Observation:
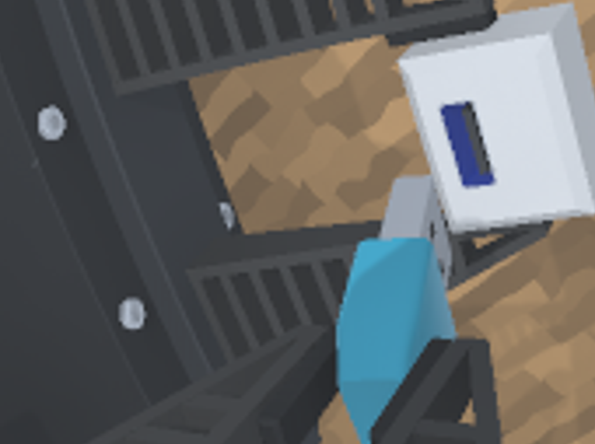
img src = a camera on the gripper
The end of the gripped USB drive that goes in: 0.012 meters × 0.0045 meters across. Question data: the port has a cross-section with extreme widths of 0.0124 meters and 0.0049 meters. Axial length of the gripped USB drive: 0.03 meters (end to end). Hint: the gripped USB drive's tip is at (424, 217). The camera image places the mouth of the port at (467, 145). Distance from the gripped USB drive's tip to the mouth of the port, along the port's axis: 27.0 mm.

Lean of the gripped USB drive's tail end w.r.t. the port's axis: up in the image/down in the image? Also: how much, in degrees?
Down, 11 degrees
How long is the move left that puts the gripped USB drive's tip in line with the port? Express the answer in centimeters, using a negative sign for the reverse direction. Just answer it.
0.3
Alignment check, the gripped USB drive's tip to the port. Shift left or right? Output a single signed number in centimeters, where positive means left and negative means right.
0.3
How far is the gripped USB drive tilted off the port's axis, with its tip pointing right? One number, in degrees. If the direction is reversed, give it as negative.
-8
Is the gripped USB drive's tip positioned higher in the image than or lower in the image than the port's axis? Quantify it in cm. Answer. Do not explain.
Higher, 0.3 cm
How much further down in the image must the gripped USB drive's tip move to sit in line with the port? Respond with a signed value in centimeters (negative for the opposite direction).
0.3
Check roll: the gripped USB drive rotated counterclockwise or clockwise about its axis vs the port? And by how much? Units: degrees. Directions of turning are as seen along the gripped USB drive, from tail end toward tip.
Clockwise, 9 degrees
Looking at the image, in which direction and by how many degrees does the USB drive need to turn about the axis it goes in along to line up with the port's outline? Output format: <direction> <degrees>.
counterclockwise 9
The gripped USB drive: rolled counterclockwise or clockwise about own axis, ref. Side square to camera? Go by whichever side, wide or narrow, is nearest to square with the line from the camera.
Counterclockwise
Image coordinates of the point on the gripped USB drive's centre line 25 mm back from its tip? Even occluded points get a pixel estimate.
(391, 382)
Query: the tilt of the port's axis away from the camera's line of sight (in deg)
30 degrees
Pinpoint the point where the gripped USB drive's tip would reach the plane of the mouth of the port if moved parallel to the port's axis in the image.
(487, 122)
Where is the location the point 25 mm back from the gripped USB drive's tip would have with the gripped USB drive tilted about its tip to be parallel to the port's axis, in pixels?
(344, 344)
